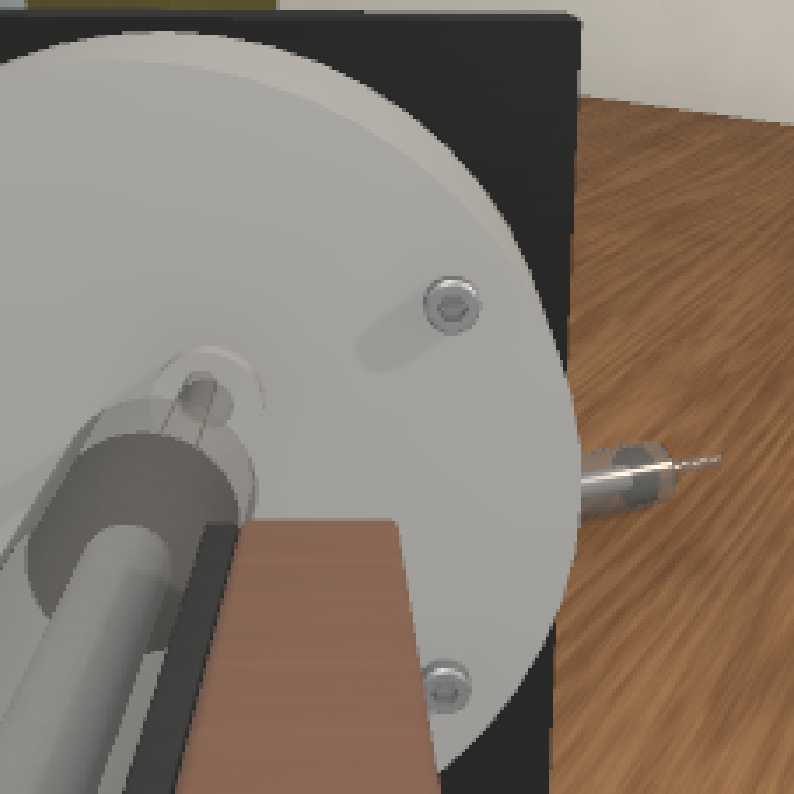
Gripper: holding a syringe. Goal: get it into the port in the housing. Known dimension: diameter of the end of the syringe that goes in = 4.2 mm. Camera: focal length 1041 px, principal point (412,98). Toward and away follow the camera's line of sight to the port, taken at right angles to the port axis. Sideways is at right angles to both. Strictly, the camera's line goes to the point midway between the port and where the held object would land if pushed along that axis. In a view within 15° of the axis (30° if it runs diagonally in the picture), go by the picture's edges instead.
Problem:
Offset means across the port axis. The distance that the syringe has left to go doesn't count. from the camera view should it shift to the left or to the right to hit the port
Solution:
to the right

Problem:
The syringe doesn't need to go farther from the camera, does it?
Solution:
Yes, it does.

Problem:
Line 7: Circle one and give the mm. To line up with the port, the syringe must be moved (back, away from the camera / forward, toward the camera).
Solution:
Back, away from the camera, 3.0 mm

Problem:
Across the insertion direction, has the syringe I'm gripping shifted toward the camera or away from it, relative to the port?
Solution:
It has shifted toward the camera.
